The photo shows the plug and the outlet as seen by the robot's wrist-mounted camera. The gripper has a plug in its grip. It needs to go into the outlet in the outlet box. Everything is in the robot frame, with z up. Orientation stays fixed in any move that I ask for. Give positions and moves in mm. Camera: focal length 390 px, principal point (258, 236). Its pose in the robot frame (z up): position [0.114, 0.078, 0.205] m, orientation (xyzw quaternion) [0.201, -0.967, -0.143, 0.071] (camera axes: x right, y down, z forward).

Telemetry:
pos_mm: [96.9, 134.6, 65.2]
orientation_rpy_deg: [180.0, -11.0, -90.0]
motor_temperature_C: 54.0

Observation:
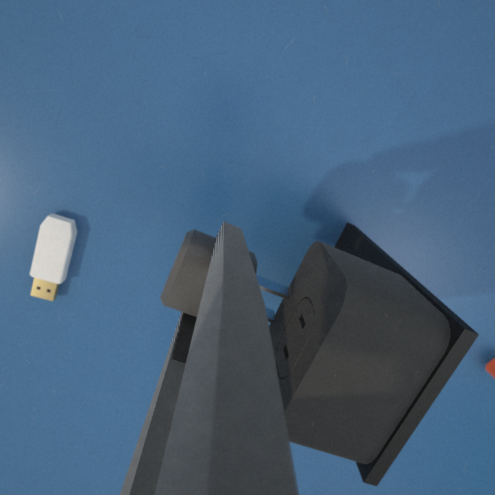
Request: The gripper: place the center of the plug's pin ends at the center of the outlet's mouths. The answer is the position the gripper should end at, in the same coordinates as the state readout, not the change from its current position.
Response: [95.6, 134.3, 87.4]
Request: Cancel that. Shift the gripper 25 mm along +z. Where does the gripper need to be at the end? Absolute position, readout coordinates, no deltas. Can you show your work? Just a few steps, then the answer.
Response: Now at [96.9, 134.6, 65.2]
Move by [0.0, 0.0, 25.0]
x: 96.9 + 0.0 = 96.9
y: 134.6 + 0.0 = 134.6
z: 65.2 + 25.0 = 90.2
So: [96.9, 134.6, 90.2]
